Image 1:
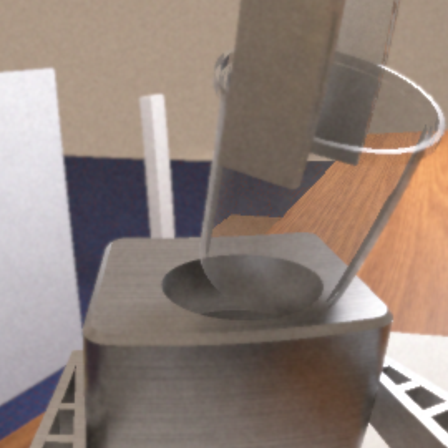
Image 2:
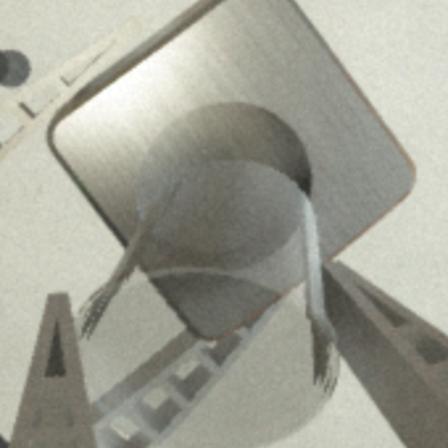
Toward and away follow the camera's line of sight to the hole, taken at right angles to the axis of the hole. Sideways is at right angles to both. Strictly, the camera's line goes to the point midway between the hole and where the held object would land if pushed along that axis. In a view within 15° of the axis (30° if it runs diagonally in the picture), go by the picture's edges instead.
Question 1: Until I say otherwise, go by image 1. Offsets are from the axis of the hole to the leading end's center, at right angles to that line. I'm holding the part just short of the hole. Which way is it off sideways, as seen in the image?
Right.
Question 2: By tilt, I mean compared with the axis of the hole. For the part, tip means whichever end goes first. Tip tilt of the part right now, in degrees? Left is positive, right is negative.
+12°
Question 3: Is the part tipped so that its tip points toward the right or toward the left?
Its tip points toward the left.
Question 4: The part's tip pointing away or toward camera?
away
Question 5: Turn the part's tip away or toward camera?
toward
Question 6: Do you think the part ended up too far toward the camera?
Yes
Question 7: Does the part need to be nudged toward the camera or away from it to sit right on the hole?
Away from it
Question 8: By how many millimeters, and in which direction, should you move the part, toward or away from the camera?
2.8 mm away from the camera
